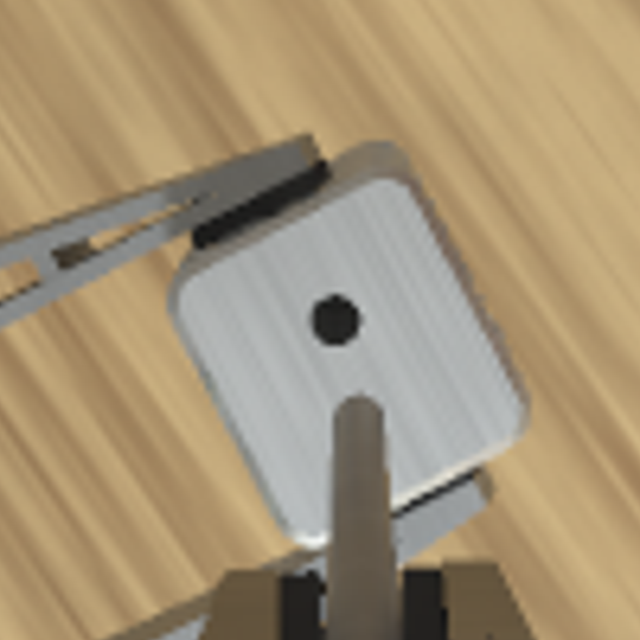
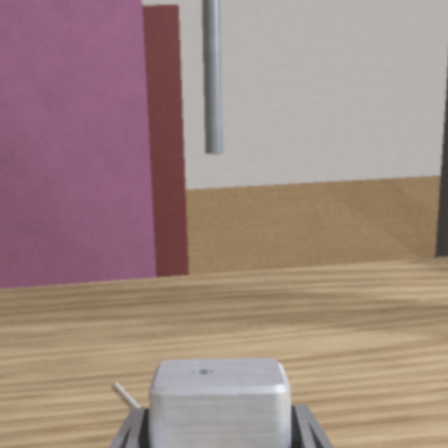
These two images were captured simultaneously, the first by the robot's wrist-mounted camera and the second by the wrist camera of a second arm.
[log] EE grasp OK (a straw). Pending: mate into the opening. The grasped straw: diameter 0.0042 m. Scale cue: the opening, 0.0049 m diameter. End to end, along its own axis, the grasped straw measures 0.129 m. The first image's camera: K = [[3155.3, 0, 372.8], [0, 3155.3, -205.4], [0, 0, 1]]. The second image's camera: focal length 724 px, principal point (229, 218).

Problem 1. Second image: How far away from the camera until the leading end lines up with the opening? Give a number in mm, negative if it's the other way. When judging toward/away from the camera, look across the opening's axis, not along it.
-0.4
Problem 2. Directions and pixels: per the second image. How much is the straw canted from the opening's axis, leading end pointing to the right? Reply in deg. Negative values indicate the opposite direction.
0.5
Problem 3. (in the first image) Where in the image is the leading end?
(358, 420)
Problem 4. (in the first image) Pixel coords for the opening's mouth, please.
(335, 320)
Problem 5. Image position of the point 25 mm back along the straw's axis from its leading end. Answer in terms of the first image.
(359, 467)
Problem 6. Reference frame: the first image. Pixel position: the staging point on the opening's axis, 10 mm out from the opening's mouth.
(335, 332)
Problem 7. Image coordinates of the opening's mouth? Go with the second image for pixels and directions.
(203, 371)
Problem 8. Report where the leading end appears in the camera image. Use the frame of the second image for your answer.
(214, 153)
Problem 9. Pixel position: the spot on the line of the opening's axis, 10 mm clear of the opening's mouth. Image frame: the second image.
(202, 327)
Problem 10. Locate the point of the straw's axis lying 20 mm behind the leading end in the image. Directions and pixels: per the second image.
(212, 63)
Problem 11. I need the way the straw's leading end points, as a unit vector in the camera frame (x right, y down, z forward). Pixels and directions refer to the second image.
[0.02, 1.00, 0.04]
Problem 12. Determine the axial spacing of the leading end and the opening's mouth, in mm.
49.4
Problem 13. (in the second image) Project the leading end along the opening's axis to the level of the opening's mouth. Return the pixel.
(217, 370)
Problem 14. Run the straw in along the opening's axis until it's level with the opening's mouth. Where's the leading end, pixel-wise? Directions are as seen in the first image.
(355, 348)
